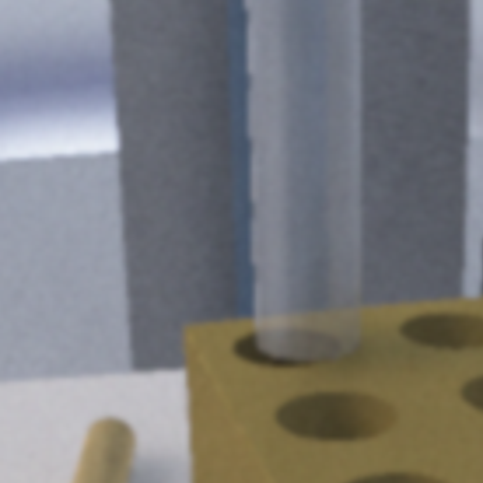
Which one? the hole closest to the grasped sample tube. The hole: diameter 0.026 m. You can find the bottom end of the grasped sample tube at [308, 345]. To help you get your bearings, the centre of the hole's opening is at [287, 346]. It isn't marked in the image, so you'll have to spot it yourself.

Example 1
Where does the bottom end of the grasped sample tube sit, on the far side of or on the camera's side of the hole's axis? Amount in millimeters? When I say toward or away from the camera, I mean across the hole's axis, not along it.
Can't tell exactly from this view: somewhere between 8.0 mm to the camera's side and 2.0 mm to the far side. A closer look or another angle would help.
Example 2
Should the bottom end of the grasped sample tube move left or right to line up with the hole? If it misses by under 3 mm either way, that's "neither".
left
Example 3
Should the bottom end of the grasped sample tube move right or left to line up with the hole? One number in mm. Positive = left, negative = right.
5.0
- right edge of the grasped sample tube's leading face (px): [354, 344]
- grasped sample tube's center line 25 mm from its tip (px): [307, 242]
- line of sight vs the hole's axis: 69 degrees
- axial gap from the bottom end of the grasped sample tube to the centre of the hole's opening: 1.6 mm
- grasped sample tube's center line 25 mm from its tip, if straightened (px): [307, 242]
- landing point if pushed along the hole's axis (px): [308, 351]
